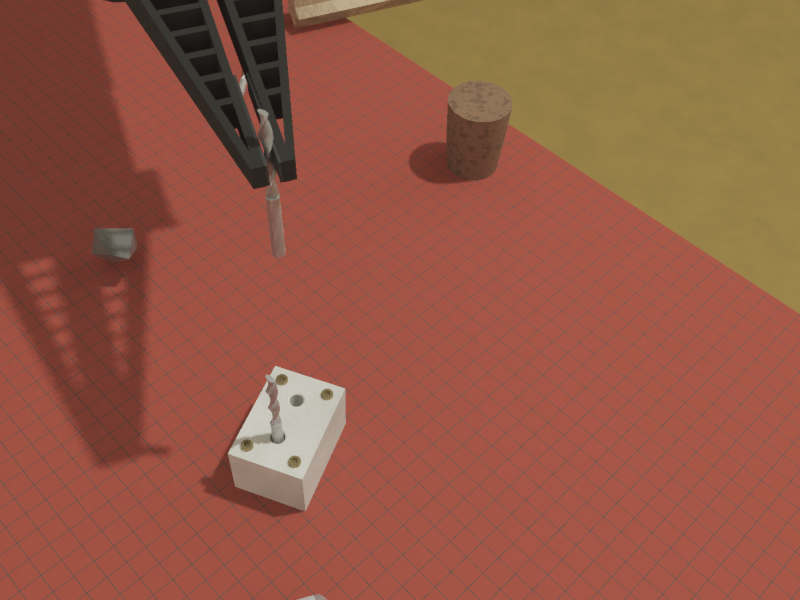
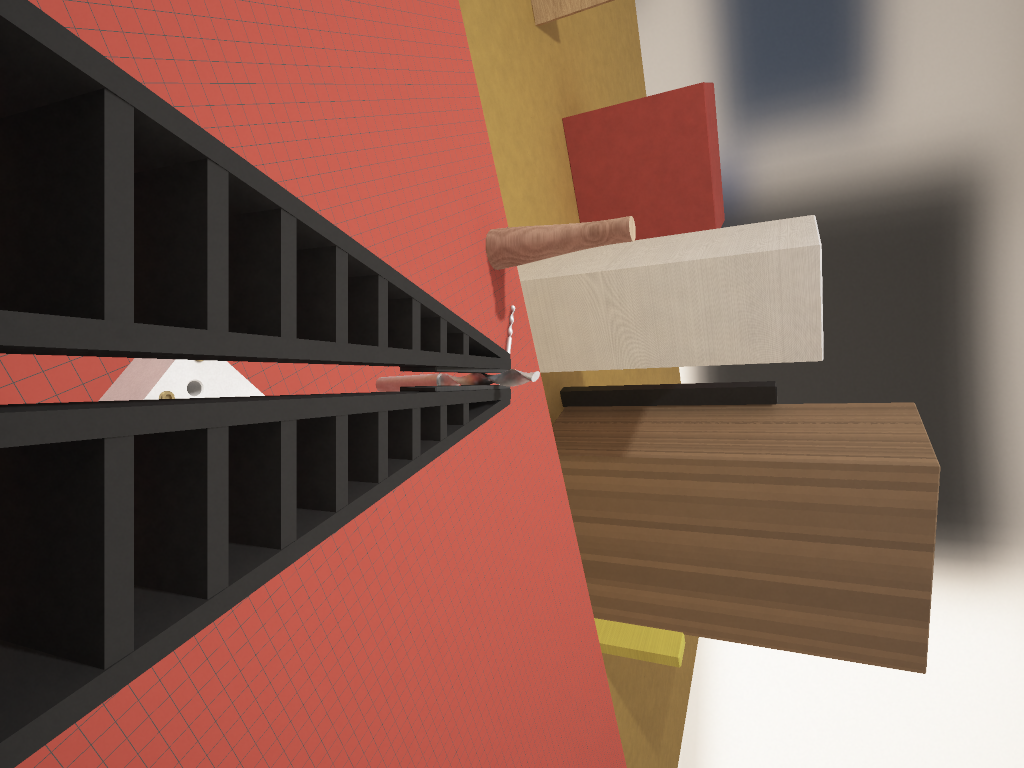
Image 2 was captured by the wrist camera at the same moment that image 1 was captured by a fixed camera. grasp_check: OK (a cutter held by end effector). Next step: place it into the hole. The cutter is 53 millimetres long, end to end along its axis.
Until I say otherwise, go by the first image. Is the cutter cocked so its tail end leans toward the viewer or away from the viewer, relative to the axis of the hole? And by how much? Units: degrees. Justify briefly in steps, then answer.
Leading end at (278, 254)
50 mm back along its center line: (264, 121)
If it were straight, that would be at (266, 134)
The difference has a component of 13.6 px away from the viewer
At about 2.35 px/mm, that's 13.6 / 2.35 = 5.8 mm
Its tail end leans asin(5.8 / 50) = 7° that way, so its leading end points toward the viewer
Final answer: Away, 7 deg
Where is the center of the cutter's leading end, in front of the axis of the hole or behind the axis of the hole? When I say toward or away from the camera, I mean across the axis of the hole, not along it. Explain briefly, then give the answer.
The first image: leading end at (278, 254), hole at (296, 399)
The second image: leading end at (380, 384), hole at (195, 388)
Let g be the gap along the axis, d the offset away from the first image's camera, and s the offset to the right in the first image
s ≈ -1.2 mm
In the first image it looks 47.0 mm out along the axis: 0.54 g + 0.84 d = 47.0
In the second image it looks 47.0 mm out along the axis: 0.56 g - 0.81 d + 0.17 s = 47.0
Solving: g = 85.6 mm, d = 0.9 mm
Final answer: Behind
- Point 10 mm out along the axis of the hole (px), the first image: (295, 385)
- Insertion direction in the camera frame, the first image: [-0.03, 0.63, 0.78]
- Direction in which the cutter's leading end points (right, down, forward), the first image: [0.00, 0.71, 0.70]
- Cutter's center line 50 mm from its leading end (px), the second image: (524, 377)
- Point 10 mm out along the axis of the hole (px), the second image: (213, 387)
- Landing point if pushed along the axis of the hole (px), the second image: (192, 391)
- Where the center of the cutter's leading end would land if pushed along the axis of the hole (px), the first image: (293, 398)
